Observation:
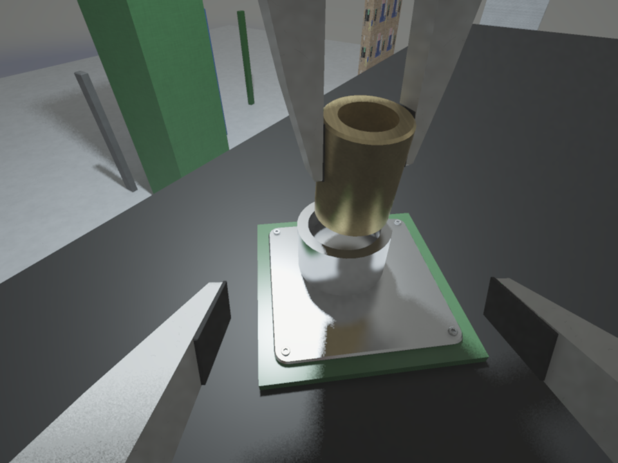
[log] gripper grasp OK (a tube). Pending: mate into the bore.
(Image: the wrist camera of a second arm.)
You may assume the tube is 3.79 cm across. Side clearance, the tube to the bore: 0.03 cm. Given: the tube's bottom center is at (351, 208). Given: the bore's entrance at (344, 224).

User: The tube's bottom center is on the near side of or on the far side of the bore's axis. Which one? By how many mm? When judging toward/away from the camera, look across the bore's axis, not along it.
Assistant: far side, 1.0 mm

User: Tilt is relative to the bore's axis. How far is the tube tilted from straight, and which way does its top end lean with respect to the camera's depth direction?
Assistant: 4.9 degrees, top end toward the camera
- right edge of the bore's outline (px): (381, 227)
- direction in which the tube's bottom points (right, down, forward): [-0.04, 0.67, 0.74]
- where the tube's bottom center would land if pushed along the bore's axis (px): (349, 223)
